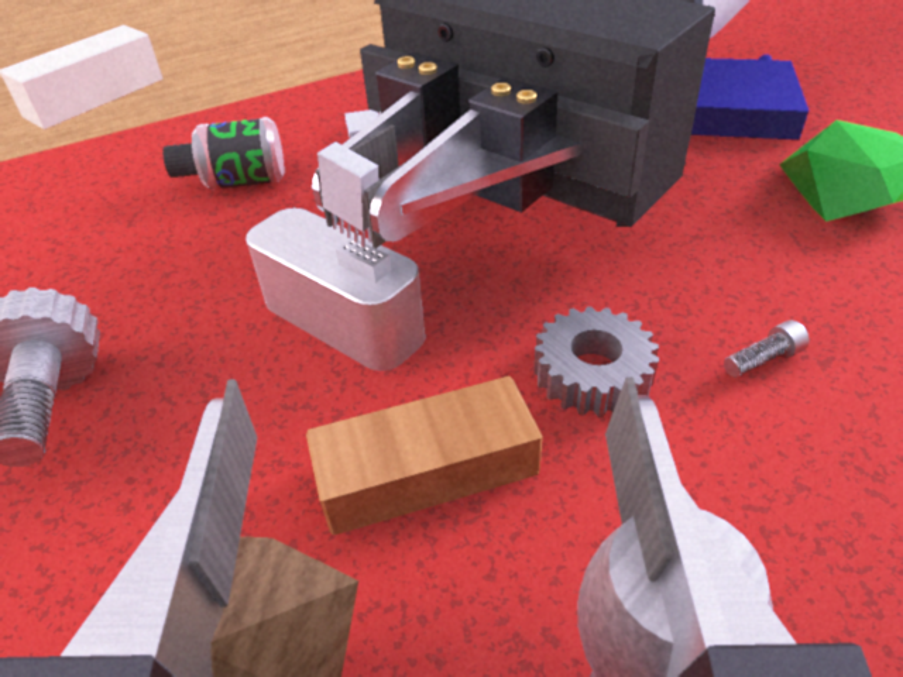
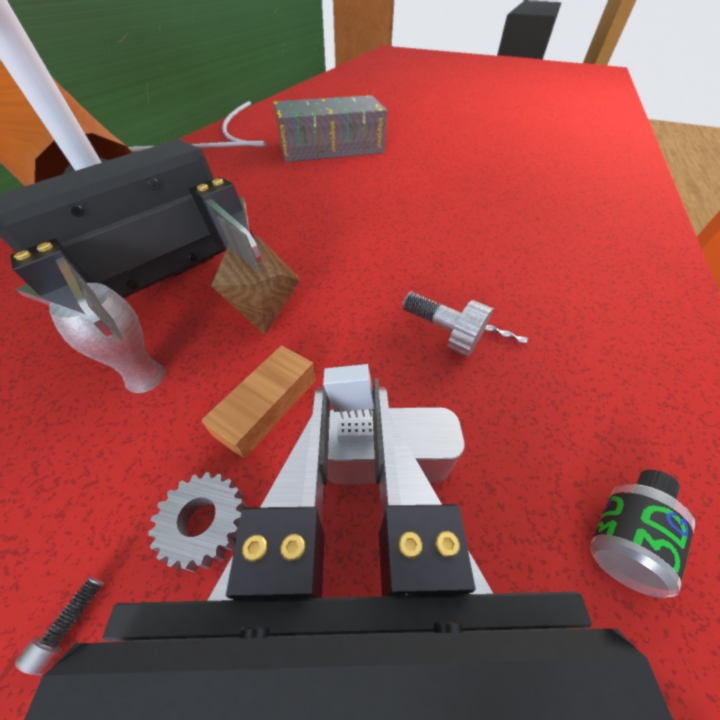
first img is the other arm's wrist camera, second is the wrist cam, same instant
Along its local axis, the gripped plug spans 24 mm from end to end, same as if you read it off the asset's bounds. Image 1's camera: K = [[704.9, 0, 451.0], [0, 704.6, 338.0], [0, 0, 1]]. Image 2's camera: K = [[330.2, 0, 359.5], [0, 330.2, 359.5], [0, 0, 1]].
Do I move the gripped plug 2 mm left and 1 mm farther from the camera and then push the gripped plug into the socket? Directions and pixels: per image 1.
No. That move goes the wrong way. Swing the gripped plug's tail end 5 deg left and 7 deg farther from the camera, pivoting on its tip. Move the gripped plug 2 mm right and 1 mm farther from the camera. Then push it straight in.
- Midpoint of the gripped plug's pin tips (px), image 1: (352, 235)
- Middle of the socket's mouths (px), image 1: (362, 251)
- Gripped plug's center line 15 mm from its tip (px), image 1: (349, 188)
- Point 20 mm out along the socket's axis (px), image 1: (351, 187)
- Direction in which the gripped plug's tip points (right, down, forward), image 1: [-0.06, 0.64, 0.77]
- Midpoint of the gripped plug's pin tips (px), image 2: (356, 413)
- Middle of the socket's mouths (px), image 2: (356, 427)
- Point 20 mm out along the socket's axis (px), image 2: (356, 398)
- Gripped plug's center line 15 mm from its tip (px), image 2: (350, 390)
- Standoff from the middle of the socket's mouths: 7 mm
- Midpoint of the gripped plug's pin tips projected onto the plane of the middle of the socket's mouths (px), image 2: (356, 422)
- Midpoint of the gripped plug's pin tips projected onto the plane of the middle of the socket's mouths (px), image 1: (356, 255)

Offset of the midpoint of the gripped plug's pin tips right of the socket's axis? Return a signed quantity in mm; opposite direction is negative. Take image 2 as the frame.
0
